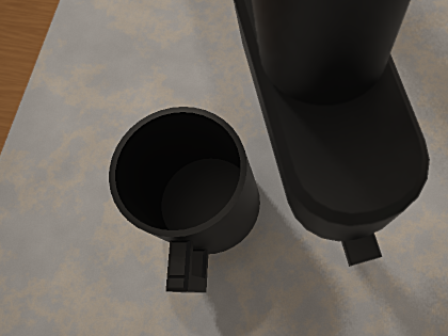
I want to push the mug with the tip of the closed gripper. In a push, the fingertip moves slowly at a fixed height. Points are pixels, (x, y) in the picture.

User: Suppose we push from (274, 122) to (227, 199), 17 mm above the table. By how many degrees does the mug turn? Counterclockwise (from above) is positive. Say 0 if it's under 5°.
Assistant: -21
